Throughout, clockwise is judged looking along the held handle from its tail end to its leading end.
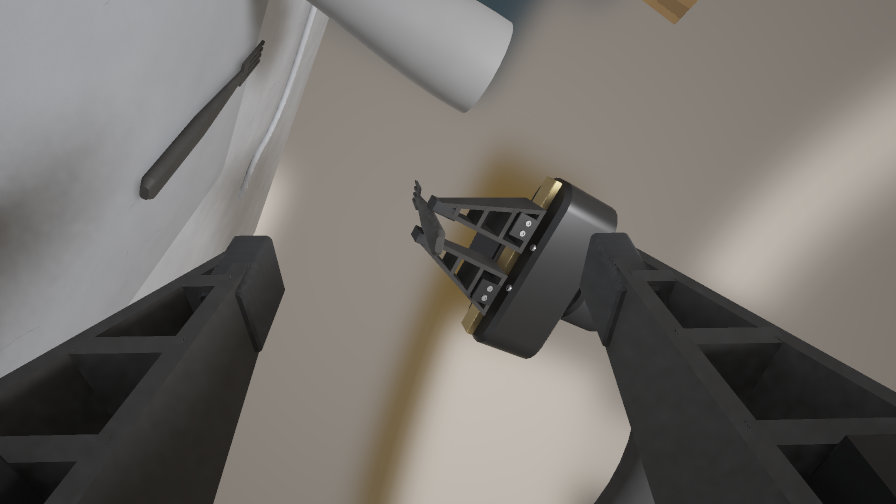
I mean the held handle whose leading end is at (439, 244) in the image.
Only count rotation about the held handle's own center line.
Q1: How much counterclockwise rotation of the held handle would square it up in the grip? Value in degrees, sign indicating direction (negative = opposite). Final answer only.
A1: 18
